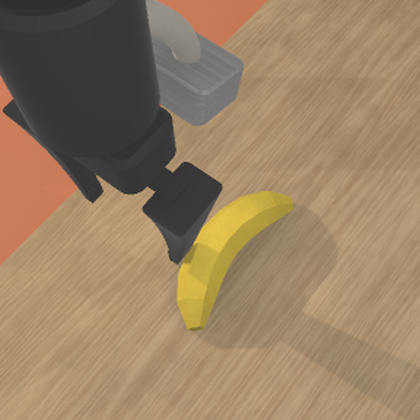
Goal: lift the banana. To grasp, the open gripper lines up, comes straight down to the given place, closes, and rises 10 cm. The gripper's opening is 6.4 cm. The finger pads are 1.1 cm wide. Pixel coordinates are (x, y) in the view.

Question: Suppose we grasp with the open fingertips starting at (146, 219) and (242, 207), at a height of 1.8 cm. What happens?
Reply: A finger hits the banana on the way in.
